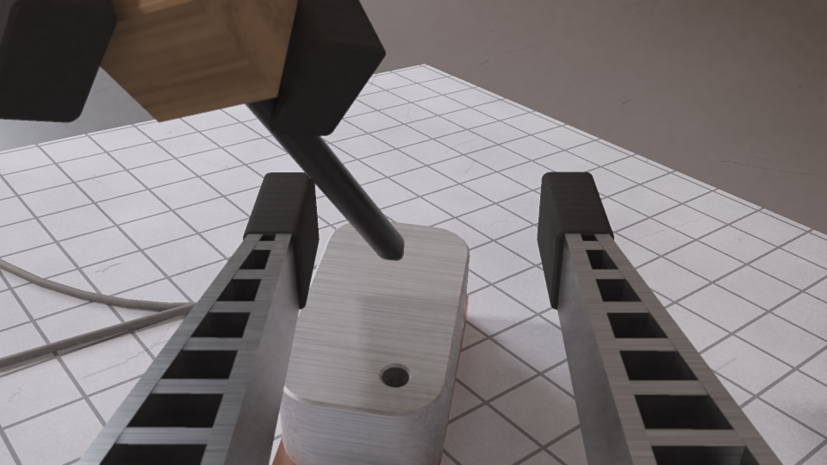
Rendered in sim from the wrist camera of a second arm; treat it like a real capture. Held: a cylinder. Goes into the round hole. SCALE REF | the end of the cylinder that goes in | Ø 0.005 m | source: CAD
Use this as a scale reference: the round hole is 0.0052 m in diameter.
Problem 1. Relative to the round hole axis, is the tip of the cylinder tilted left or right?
Right
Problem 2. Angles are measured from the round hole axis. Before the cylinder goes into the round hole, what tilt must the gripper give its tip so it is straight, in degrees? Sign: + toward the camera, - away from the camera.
+21°
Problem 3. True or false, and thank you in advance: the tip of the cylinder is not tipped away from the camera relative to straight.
False
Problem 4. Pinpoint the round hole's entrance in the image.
(395, 375)
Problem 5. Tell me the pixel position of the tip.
(397, 255)
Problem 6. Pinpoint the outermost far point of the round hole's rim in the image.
(395, 365)
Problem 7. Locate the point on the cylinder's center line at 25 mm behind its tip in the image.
(328, 173)
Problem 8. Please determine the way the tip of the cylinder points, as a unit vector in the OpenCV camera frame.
[0.39, 0.49, 0.78]
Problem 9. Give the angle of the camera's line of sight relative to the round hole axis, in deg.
44°
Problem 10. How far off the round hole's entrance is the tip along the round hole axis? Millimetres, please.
29.5 mm
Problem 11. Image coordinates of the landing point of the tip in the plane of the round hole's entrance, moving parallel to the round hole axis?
(395, 377)
